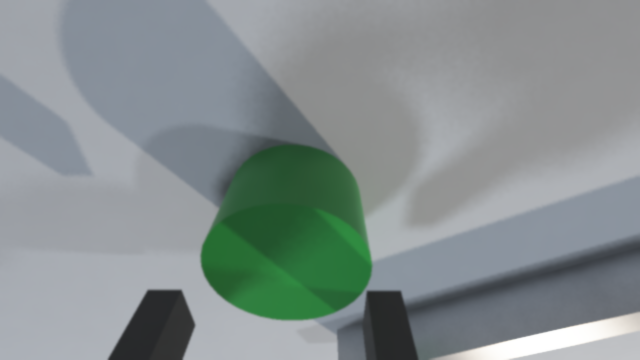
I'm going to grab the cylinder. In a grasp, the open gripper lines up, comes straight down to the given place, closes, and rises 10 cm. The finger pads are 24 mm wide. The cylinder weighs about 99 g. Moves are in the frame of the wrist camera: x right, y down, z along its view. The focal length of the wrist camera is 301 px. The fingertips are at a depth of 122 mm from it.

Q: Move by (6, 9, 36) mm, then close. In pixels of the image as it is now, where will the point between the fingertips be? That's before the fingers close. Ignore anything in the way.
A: (297, 295)

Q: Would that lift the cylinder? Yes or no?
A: No

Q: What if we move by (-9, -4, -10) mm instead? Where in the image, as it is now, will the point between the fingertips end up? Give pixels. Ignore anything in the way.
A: (248, 309)

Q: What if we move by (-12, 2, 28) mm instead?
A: (261, 289)
